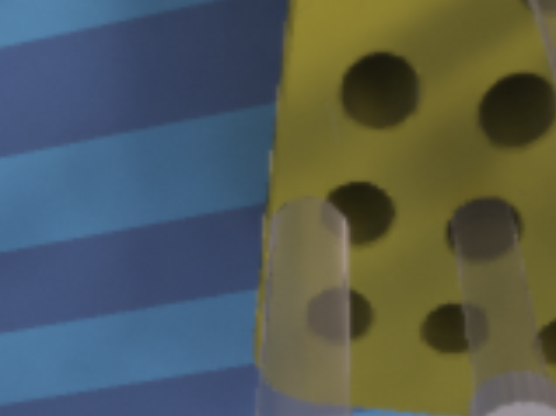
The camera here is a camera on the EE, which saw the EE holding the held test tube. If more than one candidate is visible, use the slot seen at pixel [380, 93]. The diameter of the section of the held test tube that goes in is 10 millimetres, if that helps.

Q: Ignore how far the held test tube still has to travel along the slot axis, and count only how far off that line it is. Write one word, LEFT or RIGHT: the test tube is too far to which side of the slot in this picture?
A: LEFT

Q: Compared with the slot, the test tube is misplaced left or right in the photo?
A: Left

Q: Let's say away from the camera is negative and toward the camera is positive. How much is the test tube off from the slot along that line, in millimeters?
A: -4.5 mm
